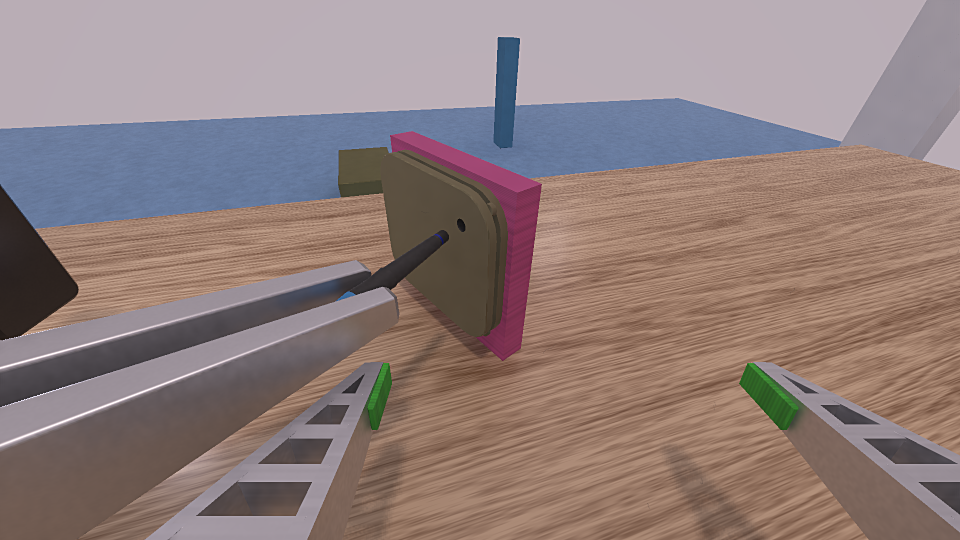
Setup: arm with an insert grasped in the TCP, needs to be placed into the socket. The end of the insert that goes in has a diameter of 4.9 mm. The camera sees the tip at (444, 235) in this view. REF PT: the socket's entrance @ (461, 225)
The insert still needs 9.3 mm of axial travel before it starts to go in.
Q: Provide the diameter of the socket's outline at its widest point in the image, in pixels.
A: 14

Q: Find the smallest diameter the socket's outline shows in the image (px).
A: 7

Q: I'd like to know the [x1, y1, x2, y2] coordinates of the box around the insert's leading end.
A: [439, 229, 449, 241]

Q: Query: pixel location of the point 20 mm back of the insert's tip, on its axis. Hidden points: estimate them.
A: (409, 261)

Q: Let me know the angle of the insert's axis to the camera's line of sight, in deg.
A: 48

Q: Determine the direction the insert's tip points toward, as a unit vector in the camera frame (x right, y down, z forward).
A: [0.52, -0.51, 0.68]

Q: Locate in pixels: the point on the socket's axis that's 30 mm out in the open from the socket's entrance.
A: (393, 251)

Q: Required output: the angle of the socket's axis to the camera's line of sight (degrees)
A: 57

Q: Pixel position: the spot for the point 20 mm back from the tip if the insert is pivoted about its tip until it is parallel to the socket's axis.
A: (397, 253)

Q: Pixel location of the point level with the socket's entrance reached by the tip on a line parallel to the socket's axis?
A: (463, 228)

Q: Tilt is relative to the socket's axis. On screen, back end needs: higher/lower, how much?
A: Higher, 11°

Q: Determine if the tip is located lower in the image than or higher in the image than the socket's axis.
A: Lower

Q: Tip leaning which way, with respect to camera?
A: Away from the camera.
